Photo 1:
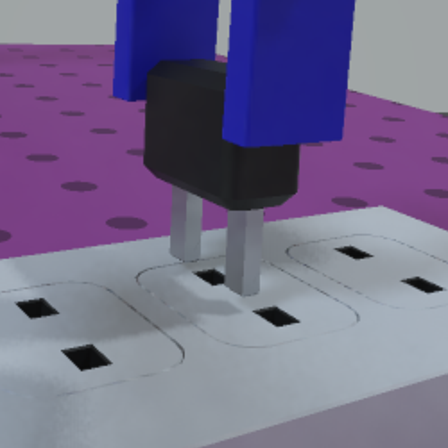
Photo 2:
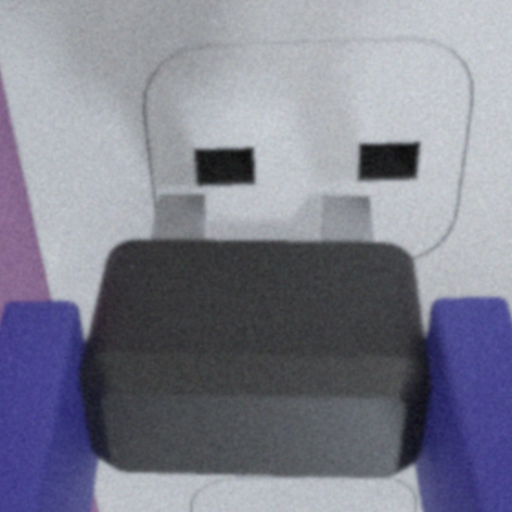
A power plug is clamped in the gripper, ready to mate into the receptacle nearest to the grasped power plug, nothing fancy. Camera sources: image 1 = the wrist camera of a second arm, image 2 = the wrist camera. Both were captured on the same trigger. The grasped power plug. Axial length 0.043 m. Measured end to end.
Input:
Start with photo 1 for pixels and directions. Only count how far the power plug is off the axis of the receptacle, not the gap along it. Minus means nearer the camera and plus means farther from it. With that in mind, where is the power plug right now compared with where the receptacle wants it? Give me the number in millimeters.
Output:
+2.3 mm
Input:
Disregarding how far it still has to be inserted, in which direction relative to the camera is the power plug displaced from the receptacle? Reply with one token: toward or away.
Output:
away
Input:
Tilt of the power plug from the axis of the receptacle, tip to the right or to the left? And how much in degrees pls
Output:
Right, 1 degree
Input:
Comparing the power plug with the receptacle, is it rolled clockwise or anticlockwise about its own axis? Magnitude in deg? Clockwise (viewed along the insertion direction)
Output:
Clockwise, 1 degree
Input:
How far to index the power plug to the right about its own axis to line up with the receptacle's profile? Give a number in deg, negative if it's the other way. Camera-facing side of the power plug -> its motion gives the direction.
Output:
1
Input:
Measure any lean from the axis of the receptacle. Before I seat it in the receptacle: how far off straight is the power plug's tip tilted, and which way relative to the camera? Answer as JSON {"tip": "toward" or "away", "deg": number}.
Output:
{"tip": "toward", "deg": 2}
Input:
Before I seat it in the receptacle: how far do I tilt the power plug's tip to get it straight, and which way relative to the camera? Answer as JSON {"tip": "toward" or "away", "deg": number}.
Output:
{"tip": "away", "deg": 2}
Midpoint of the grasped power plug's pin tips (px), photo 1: (211, 274)
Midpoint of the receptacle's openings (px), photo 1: (243, 295)
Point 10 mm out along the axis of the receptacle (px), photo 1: (246, 249)
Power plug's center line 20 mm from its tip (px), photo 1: (216, 180)
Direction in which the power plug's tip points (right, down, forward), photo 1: [-0.04, 0.99, 0.13]
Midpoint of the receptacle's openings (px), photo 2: (306, 164)
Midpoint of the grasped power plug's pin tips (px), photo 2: (263, 205)
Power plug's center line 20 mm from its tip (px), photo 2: (259, 297)
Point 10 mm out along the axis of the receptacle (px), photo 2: (310, 205)
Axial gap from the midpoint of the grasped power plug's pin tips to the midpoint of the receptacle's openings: 3.1 mm
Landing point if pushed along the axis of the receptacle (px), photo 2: (263, 192)
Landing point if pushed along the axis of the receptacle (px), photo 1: (210, 288)
